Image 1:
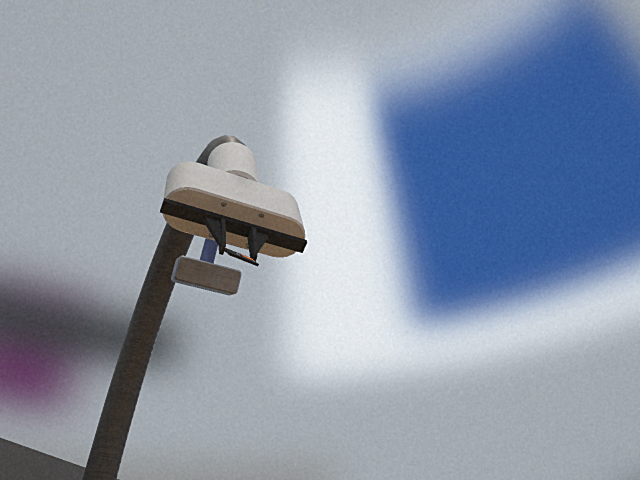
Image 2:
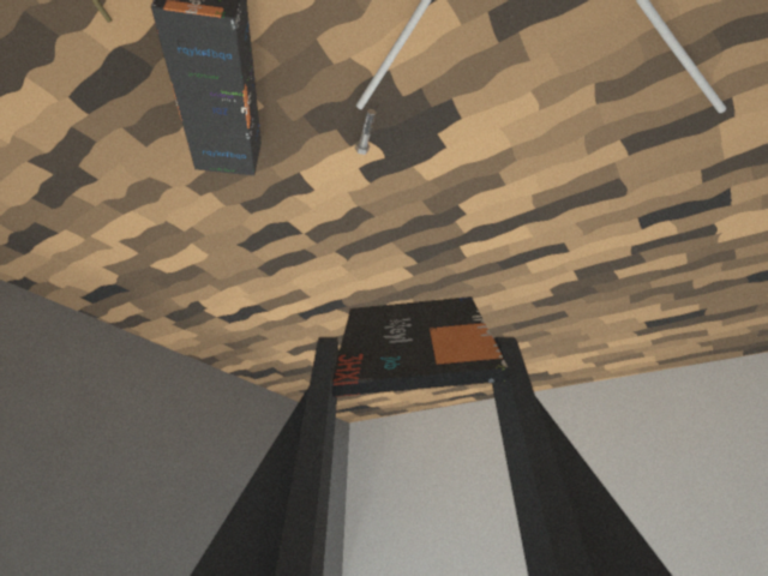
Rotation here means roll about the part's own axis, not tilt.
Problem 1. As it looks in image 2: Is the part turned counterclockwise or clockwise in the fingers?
Counterclockwise

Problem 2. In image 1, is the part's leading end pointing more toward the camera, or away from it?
Toward

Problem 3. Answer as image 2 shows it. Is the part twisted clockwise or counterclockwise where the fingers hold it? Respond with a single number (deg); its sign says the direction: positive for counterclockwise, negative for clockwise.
6

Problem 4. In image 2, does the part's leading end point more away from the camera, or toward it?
Away
